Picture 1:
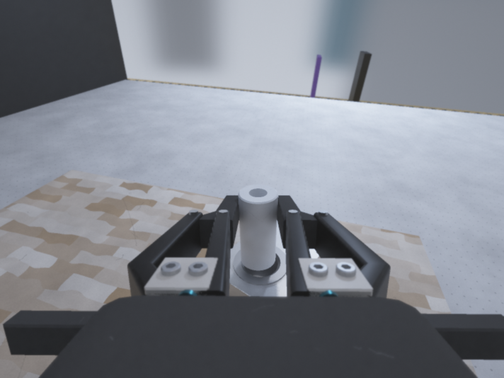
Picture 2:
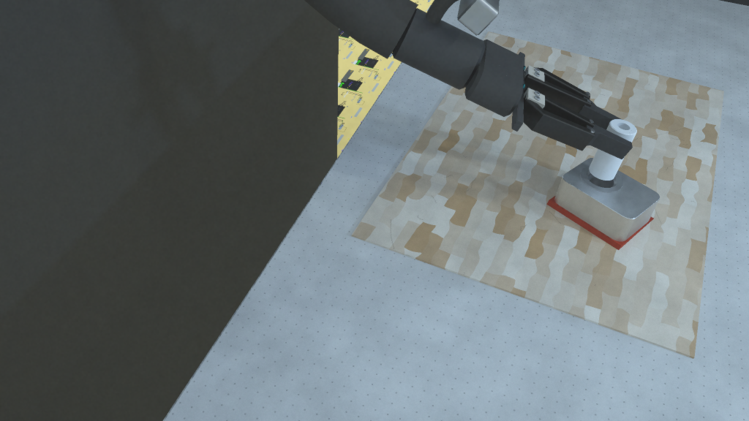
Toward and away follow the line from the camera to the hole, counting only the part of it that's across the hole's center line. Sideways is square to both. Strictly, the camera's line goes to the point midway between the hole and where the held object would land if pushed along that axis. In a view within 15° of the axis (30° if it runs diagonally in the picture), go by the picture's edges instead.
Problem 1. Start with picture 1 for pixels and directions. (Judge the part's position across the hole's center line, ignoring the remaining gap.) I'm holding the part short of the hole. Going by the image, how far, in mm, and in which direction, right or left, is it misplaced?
2 mm, left

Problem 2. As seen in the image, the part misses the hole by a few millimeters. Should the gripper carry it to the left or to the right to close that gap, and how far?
To the right, 2 mm

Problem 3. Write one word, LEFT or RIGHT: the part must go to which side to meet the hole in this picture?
RIGHT

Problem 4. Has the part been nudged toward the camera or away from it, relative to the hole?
Toward it

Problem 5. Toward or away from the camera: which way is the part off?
Toward the camera

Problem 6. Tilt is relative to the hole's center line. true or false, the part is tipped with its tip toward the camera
true

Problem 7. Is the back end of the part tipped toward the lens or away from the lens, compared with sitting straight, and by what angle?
Away from the lens, 2.9°
